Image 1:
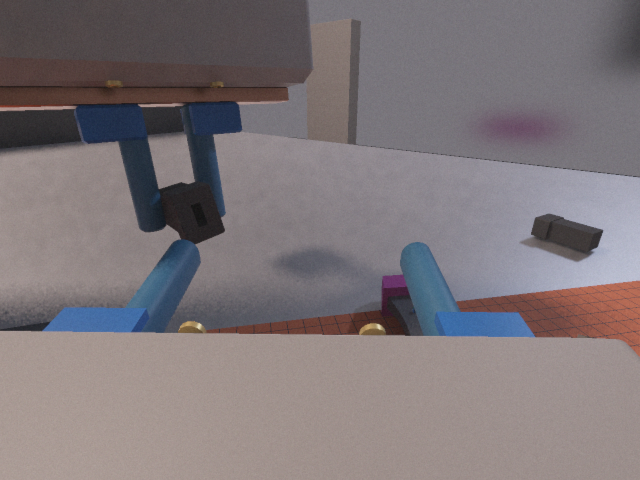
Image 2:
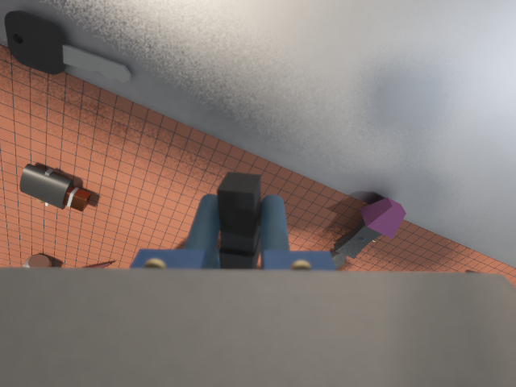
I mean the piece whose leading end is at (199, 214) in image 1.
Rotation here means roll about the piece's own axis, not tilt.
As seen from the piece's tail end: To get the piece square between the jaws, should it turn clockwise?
No
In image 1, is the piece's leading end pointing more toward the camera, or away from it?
Toward
